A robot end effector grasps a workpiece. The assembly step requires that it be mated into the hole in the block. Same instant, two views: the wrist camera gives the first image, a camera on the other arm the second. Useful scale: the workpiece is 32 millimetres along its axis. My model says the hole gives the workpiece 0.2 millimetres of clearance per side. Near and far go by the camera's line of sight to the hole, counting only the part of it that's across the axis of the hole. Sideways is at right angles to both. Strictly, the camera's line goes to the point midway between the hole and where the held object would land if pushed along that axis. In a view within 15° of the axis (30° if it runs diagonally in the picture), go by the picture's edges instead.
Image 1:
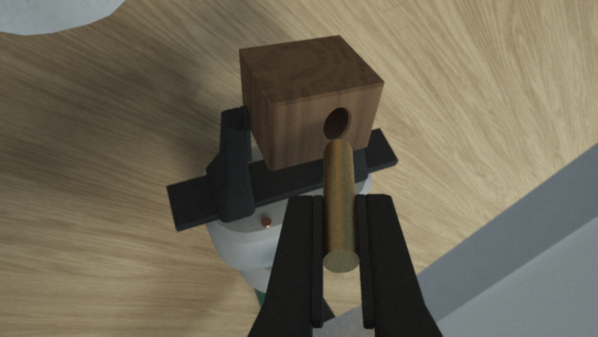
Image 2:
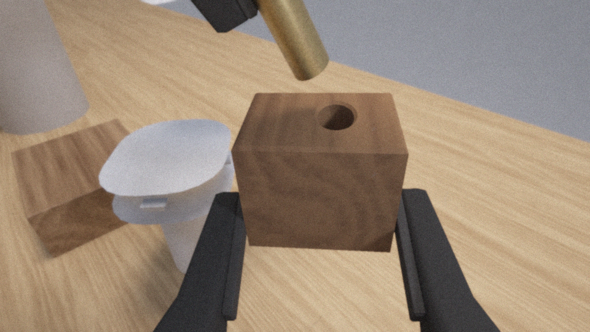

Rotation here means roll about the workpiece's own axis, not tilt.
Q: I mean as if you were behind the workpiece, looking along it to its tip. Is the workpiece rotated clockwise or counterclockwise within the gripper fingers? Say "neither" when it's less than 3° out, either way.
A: clockwise
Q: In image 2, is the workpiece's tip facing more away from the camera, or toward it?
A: away
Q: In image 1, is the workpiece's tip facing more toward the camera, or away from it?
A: away
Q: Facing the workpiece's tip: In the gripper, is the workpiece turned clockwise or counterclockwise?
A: counterclockwise
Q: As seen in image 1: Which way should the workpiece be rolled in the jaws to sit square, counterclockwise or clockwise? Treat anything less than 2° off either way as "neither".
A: counterclockwise
